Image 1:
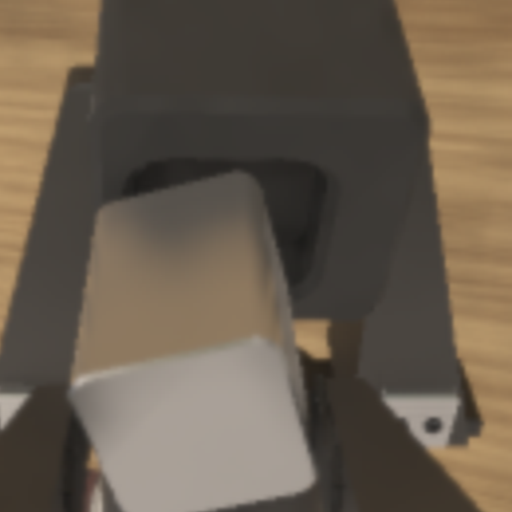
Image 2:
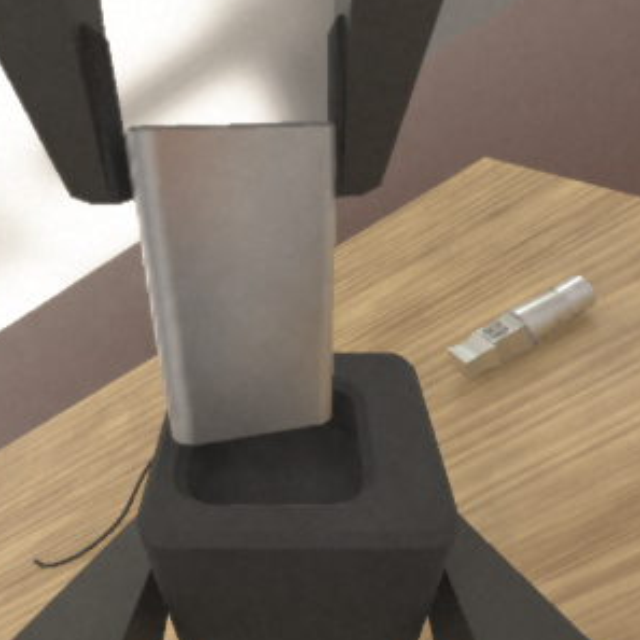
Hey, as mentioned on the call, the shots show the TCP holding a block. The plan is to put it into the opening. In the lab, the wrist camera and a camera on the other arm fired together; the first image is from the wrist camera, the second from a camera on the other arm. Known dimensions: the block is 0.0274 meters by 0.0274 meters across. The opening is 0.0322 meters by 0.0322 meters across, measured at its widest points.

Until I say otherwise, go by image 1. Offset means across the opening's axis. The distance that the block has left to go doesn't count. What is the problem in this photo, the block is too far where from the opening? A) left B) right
A
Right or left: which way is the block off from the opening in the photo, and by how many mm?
Left, 5.9 mm
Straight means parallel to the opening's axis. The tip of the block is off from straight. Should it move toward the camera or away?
toward
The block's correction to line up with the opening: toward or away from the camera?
Away
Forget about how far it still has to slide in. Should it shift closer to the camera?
No
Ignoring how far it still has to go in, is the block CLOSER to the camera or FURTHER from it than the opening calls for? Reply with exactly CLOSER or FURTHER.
CLOSER
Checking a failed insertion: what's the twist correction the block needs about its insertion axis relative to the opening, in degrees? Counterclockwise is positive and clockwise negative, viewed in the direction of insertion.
-17°
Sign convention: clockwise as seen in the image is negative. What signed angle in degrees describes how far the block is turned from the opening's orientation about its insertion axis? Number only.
17
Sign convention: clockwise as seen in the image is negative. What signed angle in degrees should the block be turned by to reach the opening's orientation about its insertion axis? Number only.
-17
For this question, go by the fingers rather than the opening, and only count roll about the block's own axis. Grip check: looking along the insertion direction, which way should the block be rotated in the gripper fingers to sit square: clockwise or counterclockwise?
Clockwise
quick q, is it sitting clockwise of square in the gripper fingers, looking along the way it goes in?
no
